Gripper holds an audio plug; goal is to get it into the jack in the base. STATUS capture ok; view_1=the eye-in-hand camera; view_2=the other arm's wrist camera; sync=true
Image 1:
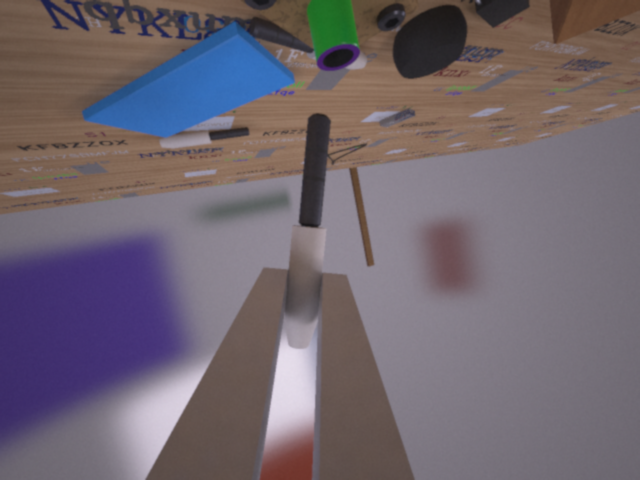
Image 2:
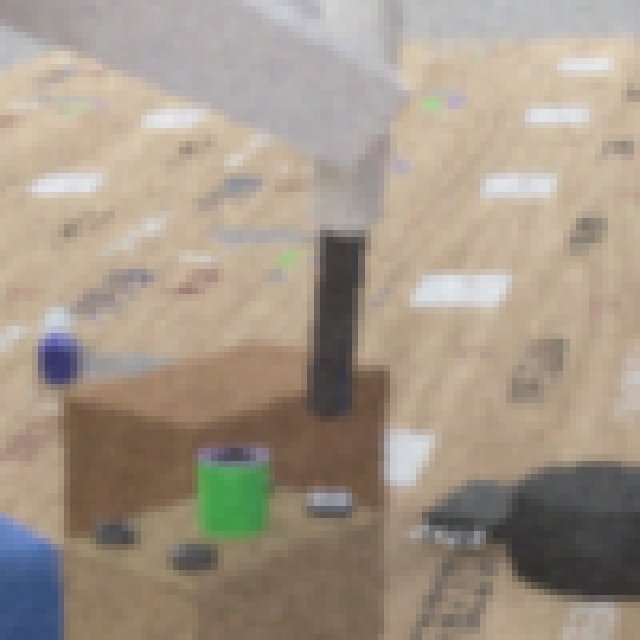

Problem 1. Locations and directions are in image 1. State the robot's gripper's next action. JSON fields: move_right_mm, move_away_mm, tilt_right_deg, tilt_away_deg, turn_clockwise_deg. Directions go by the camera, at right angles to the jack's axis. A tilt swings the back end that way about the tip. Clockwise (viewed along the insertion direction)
{"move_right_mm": 7.0, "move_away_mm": -11.3, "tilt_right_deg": 17, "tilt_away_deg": 3, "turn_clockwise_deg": 0}
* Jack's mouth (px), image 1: (338, 58)
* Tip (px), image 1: (319, 116)
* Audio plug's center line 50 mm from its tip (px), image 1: (303, 295)
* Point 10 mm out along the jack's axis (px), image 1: (346, 104)
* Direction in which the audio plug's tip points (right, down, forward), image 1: [0.10, -0.99, -0.10]
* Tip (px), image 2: (328, 410)
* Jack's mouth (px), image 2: (233, 456)
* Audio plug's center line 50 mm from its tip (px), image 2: (357, 70)
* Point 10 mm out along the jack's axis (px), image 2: (233, 388)
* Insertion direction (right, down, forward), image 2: [0.06, 0.94, 0.35]
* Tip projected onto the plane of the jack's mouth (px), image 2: (327, 460)
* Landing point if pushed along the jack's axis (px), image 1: (314, 88)
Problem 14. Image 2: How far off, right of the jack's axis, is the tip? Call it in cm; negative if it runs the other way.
1.3
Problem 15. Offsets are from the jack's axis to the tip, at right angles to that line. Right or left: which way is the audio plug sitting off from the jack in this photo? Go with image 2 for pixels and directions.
right
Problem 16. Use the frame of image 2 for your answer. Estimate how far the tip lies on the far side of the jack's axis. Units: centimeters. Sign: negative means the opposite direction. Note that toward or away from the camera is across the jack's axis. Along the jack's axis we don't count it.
-0.2
